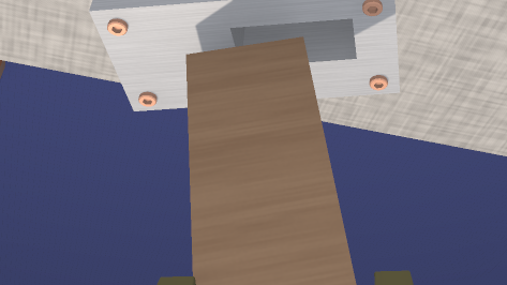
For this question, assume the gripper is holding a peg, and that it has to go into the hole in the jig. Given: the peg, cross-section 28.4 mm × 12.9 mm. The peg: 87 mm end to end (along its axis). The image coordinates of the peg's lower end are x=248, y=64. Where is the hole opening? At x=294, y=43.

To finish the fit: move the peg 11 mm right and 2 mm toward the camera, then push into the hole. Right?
Not yet. Tilt the peg's tail end 9° left and 5° away from the camera, pivoting on its tip. Turn it 3° counterclockwise, as seen from its tail end. Then make that move, and push it straight in.
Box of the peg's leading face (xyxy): [185, 36, 307, 91]
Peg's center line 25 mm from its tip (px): x=257, y=142
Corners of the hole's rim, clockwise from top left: x=230, y=28, x=352, y=18, x=356, y=58, x=240, y=67
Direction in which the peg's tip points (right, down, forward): [-0.17, -0.63, 0.76]
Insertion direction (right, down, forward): [-0.01, -0.69, 0.73]
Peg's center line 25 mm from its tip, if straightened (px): x=240, y=148
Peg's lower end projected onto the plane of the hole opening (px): x=249, y=46
